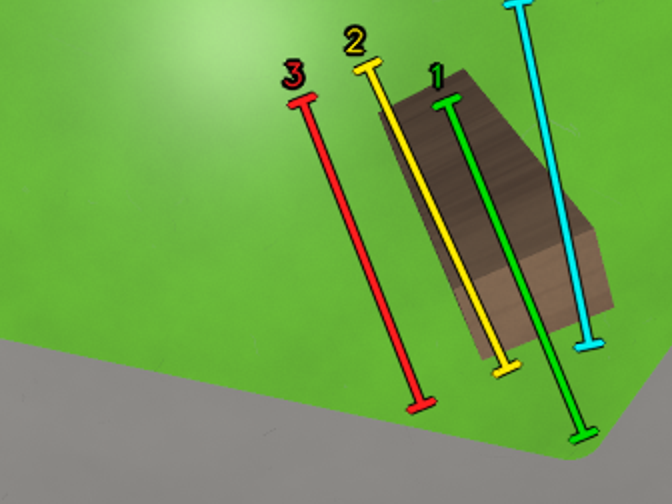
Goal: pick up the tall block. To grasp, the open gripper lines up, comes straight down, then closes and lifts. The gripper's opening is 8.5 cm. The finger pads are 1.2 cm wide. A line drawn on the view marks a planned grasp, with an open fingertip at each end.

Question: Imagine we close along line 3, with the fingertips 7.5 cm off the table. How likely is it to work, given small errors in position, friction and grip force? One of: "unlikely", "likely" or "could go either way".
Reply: unlikely
